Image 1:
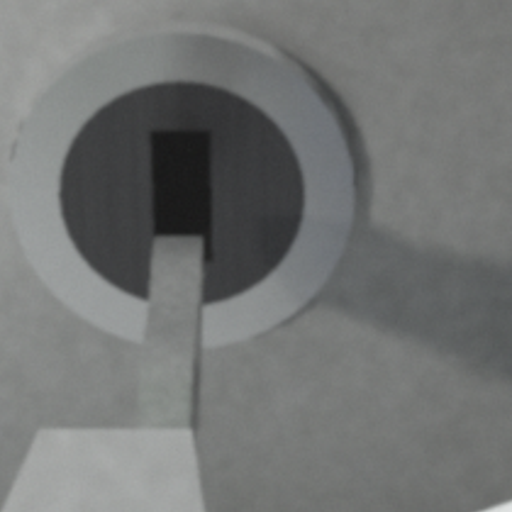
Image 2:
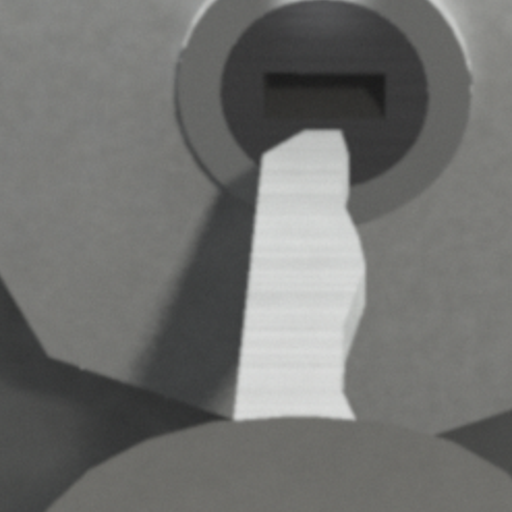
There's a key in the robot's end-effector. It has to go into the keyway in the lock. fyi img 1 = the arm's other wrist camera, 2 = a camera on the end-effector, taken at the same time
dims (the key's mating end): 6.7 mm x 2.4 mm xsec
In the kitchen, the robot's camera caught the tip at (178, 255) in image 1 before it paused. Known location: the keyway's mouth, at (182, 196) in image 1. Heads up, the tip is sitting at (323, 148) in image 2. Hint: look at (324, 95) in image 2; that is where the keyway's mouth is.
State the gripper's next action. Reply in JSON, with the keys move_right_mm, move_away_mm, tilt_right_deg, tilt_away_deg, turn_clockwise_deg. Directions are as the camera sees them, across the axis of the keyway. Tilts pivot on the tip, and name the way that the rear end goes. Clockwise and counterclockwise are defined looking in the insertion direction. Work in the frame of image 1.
{"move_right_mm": 0.0, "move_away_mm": 0.2, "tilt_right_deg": 0, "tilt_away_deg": 0, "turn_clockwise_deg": 0}
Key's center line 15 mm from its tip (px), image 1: (168, 413)
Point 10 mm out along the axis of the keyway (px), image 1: (175, 292)
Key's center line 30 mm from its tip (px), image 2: (302, 443)
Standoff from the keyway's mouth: 6.5 mm
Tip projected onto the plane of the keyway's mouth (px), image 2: (327, 96)
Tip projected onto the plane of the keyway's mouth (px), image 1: (182, 194)
